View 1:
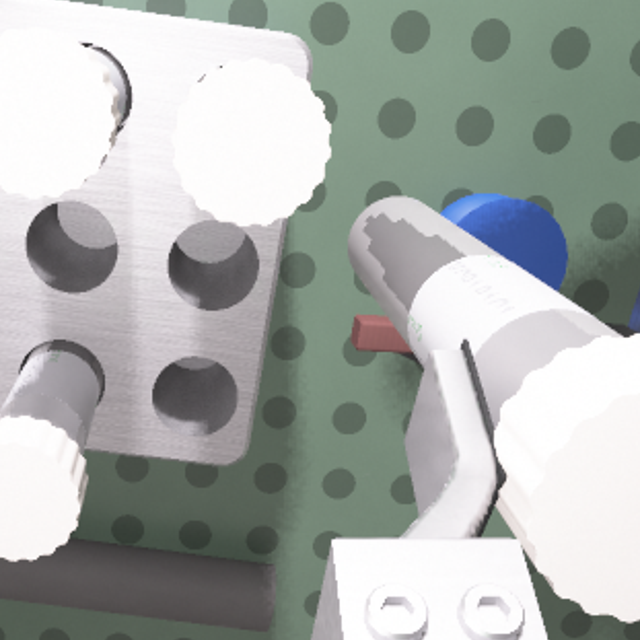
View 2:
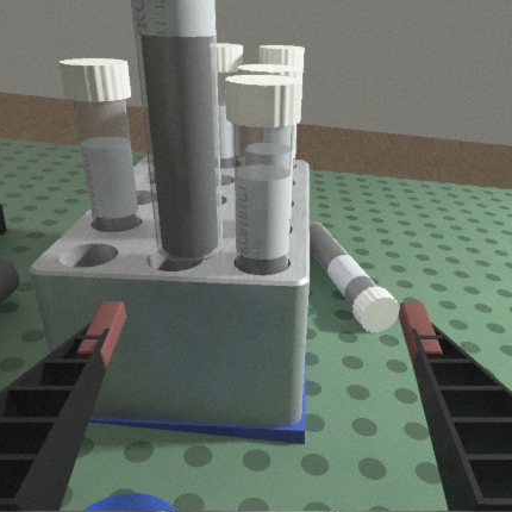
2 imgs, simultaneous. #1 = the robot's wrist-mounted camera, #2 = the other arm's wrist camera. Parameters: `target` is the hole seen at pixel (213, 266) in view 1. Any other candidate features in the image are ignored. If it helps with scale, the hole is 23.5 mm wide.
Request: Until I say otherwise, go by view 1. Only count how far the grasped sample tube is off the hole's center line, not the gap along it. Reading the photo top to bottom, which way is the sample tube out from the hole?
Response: Toward the top
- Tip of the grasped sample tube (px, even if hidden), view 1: (393, 243)
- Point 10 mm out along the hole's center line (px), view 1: (214, 275)
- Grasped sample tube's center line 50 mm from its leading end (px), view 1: (452, 300)
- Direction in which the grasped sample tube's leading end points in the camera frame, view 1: [0.00, -0.40, 0.92]
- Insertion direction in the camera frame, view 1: [0.00, -0.40, 0.92]
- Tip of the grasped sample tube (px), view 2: (190, 249)
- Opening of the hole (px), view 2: (175, 258)
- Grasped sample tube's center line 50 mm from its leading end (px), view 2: (179, 85)
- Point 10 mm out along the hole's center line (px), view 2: (173, 236)
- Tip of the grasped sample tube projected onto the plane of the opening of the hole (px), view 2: (194, 308)
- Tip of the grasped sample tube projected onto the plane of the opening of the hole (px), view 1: (374, 225)
